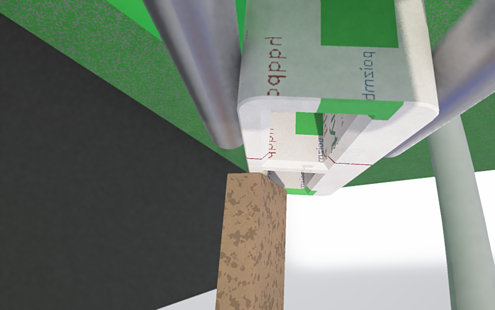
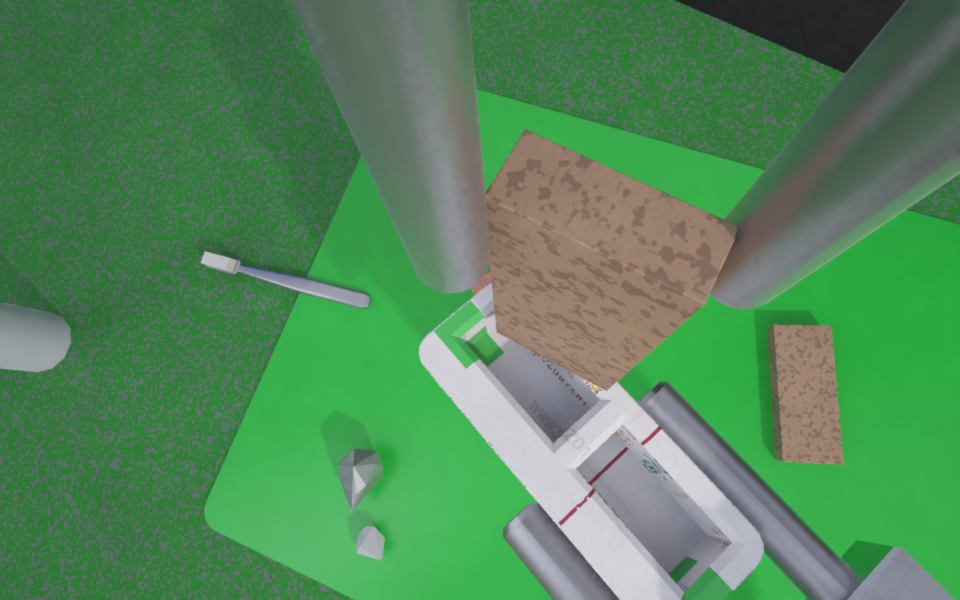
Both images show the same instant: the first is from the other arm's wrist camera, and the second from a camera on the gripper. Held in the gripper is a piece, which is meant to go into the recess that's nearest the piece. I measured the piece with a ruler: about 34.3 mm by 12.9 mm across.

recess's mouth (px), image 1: (288, 184)
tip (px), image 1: (260, 182)
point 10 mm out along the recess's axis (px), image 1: (287, 208)
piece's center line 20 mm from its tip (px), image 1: (257, 233)
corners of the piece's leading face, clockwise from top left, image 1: (227, 173), (260, 172), (287, 190), (260, 190)
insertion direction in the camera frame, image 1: [0.07, -0.95, 0.30]
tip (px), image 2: (560, 341)
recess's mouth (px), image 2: (529, 366)
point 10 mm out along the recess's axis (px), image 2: (530, 360)
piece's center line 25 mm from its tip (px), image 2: (569, 318)
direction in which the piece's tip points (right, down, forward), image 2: [0.04, 0.31, 0.95]
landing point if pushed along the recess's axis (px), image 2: (560, 341)
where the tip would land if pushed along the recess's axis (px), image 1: (260, 182)
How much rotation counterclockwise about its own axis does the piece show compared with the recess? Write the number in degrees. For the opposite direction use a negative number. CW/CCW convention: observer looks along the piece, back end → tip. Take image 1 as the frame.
20
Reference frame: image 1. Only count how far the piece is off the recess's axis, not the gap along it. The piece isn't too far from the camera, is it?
No, it isn't.
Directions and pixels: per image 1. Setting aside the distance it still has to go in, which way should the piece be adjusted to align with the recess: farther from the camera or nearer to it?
Farther
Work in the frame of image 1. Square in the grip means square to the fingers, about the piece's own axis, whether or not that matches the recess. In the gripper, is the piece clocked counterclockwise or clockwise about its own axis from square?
clockwise
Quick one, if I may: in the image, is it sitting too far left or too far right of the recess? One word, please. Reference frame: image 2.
right
